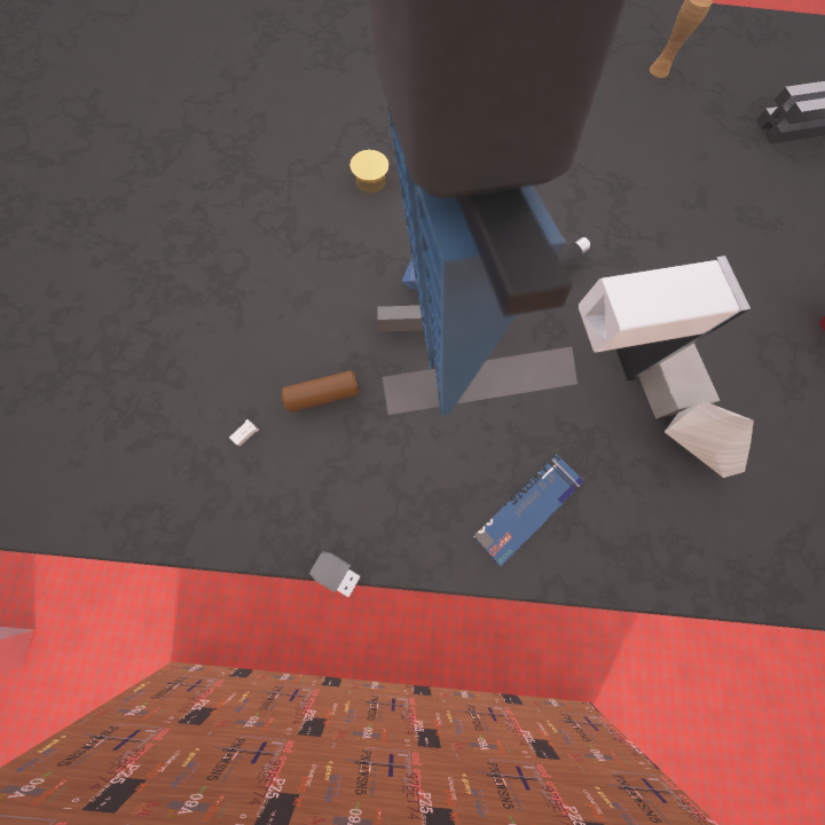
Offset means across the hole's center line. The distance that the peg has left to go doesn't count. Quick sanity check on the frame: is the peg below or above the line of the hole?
Below
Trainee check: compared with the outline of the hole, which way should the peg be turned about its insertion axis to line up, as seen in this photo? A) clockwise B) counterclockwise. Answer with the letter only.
A
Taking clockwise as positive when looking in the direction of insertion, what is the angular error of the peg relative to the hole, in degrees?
-12°
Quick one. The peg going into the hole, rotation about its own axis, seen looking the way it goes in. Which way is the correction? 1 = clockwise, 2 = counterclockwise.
1
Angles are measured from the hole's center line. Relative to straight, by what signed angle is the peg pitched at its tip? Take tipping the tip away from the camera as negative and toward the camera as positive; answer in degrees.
+3°
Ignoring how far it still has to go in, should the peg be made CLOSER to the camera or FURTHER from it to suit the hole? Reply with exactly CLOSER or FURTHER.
FURTHER
